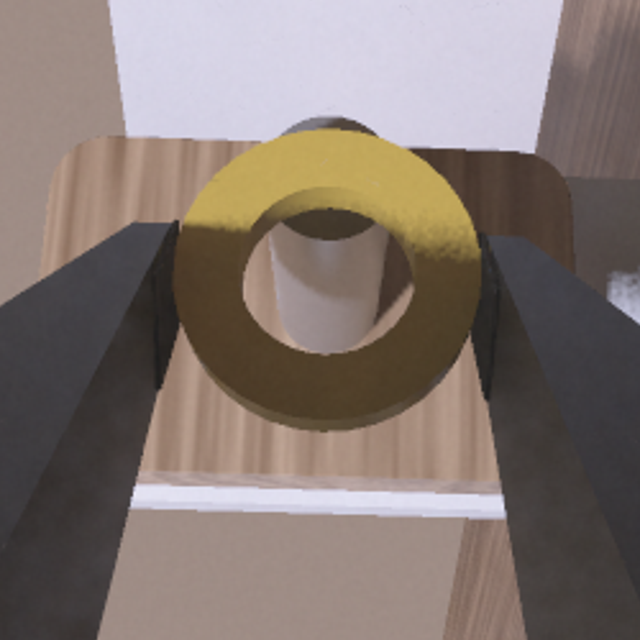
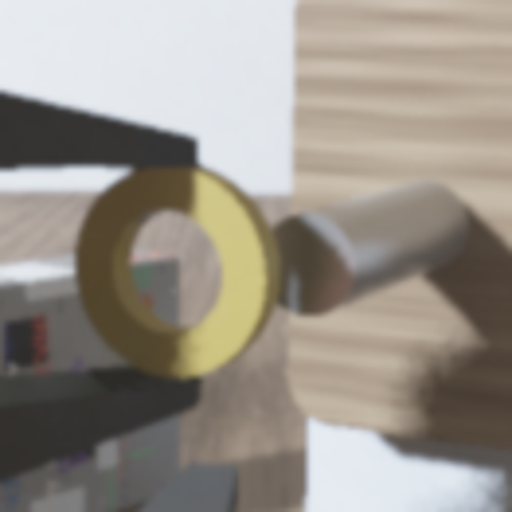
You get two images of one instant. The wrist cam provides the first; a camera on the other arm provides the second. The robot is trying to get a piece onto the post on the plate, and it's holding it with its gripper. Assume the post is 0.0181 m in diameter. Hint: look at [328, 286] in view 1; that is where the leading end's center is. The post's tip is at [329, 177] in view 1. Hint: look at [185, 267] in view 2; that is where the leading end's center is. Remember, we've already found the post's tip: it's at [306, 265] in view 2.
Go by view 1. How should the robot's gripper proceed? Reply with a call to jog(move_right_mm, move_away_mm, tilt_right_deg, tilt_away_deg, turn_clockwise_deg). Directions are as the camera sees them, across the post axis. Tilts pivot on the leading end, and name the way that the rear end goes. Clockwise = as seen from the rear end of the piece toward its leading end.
jog(-0.1, 18.5, 1, -2, 0)
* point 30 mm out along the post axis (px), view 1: [330, 72]
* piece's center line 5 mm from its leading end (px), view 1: [327, 272]
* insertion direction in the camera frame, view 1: [-0.04, 0.32, 0.95]
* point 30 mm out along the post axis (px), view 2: [228, 292]
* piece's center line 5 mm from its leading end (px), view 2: [171, 271]
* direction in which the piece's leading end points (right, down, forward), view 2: [0.36, -0.21, 0.91]
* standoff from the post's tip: 9.9 mm
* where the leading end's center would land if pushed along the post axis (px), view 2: [211, 259]
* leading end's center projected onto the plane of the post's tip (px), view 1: [328, 309]
